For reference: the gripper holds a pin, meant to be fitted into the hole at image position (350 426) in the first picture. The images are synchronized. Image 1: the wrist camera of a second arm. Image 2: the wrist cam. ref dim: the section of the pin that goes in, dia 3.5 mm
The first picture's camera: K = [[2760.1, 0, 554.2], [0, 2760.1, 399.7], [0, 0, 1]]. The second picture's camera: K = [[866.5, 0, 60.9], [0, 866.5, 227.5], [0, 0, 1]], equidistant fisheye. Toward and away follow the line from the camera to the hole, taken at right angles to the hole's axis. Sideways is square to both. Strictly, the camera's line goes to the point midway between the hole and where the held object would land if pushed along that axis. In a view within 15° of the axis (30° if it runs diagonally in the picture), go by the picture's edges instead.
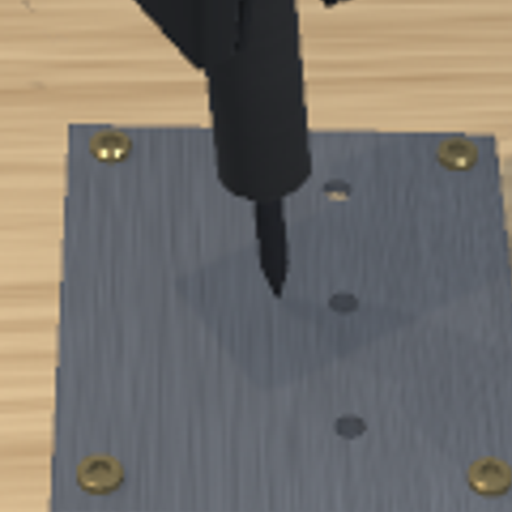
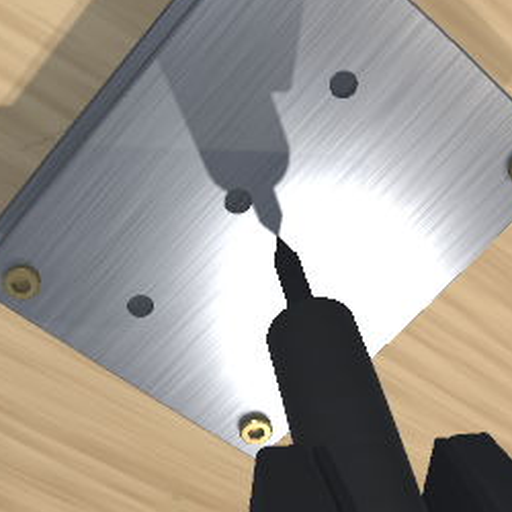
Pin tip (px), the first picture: [278, 297]
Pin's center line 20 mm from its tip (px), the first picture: [264, 169]
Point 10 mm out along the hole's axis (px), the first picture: [354, 366]
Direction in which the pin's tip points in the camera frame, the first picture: [0.01, 0.73, 0.68]
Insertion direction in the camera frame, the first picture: [-0.11, 0.70, 0.71]
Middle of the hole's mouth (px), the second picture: [343, 84]
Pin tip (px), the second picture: [278, 237]
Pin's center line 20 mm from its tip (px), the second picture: [311, 333]
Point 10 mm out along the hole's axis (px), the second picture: [363, 112]
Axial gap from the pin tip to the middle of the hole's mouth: 0 mm
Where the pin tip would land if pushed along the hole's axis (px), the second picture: [278, 237]
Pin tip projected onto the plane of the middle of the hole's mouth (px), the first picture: [277, 298]
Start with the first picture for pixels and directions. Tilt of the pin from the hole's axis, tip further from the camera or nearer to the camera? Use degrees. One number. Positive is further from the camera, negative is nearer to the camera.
-2
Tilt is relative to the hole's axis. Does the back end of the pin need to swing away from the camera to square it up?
No
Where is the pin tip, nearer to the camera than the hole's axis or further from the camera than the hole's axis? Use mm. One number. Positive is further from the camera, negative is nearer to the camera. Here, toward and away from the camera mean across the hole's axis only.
+21
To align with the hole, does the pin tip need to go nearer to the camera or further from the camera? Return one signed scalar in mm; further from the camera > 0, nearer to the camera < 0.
-21
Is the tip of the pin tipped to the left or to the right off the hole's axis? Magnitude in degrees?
7° right
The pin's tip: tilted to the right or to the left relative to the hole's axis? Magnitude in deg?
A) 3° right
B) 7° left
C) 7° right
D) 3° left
C
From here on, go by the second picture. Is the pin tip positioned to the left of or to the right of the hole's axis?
Left
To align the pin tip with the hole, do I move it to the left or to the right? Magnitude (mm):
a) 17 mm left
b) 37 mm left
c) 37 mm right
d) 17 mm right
d
